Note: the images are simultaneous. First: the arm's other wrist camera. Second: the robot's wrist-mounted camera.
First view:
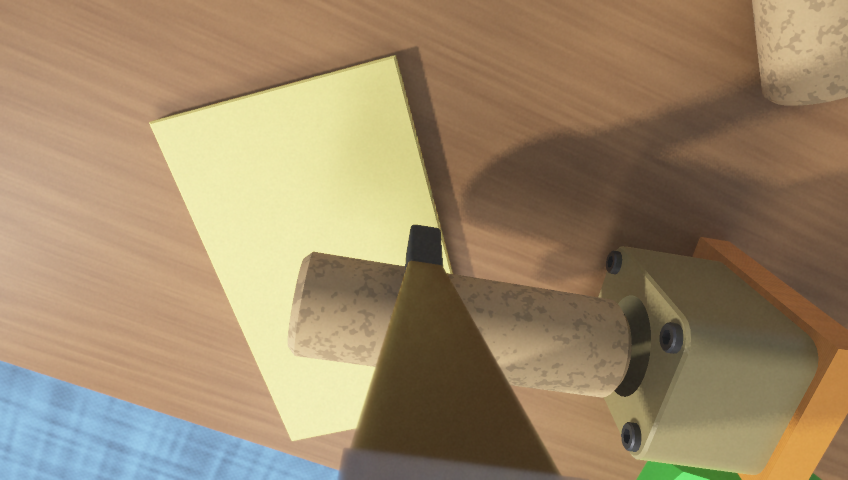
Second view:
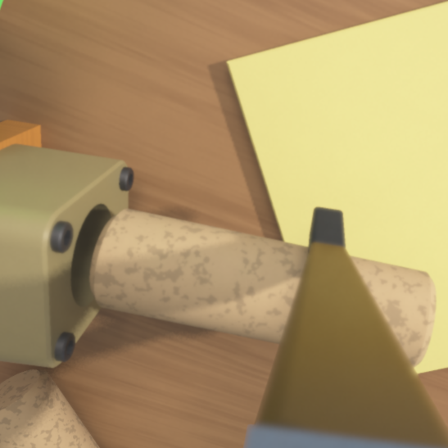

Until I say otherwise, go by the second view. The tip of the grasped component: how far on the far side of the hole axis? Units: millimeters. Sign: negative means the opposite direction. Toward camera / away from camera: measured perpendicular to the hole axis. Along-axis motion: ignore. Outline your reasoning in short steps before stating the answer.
The second view: tip at (110, 256), hole at (93, 254)
The first view: tip at (609, 348), hole at (625, 345)
Let g be the gap along the axis, d the offset away from the second view's camera, and s the offset downward in the second view
s ≈ -0.2 mm
In the second view it looks 3.9 mm out along the axis: 0.94 g + 0.33 d = 3.9
In the first view it looks 1.4 mm across the axis (down is positive): -0.86 d - 0.5 s = 1.4
Solving: g = 4.7 mm, d = -1.5 mm
Answer: -1.5

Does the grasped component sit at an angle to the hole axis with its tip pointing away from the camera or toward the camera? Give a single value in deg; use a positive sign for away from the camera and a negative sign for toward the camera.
2

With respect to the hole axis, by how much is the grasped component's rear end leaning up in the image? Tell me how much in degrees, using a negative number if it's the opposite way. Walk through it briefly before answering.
Tip at (110, 256)
50 mm back along its center line: (299, 295)
If it were straight, that would be at (301, 283)
The difference has a component of 12.0 px down in the image
At about 3.83 px/mm, that's 12.0 / 3.83 = 3.1 mm
Its rear end leans asin(3.1 / 50) = 4° that way, so its tip points up in the image
Answer: -4
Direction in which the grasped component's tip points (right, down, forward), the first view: [0.98, 0.16, 0.13]
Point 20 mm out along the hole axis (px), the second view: (170, 265)
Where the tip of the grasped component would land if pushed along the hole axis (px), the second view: (91, 253)
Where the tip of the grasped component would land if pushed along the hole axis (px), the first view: (626, 350)

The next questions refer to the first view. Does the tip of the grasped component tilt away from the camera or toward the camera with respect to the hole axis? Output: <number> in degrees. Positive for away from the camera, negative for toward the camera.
4

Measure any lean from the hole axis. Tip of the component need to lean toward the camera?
Yes

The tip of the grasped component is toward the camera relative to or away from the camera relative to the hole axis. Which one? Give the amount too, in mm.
0.6 mm toward
